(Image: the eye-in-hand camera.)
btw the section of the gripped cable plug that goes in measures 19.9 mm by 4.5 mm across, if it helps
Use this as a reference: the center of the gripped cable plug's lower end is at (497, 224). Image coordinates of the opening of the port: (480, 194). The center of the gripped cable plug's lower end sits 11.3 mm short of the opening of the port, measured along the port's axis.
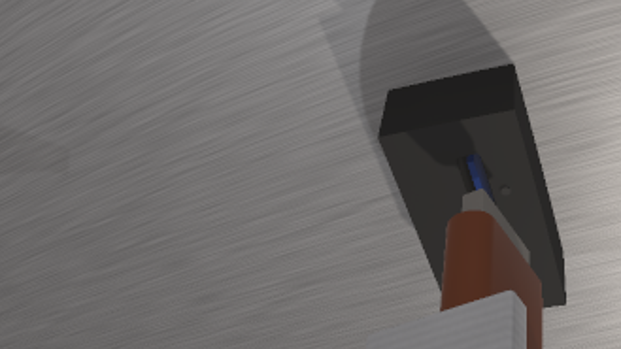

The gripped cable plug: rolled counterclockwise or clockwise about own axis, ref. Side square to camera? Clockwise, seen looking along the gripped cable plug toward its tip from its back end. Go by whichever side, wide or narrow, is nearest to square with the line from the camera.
Counterclockwise

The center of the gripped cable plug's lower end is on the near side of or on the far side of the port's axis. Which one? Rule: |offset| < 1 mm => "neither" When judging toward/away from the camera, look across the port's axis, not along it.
Near side

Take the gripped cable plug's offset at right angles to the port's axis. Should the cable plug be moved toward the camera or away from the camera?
away from the camera
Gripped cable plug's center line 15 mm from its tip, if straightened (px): (496, 278)
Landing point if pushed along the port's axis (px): (498, 188)
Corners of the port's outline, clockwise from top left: (455, 158), (479, 153), (503, 229), (480, 233)

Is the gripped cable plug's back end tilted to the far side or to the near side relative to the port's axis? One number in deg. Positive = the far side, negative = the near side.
+5

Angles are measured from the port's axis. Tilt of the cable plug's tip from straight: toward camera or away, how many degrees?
Toward, 5°

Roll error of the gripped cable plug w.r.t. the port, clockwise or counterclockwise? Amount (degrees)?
Counterclockwise, 14°
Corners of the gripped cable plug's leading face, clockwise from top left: (461, 195), (482, 187), (530, 252), (510, 259)
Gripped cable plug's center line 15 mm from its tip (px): (495, 283)
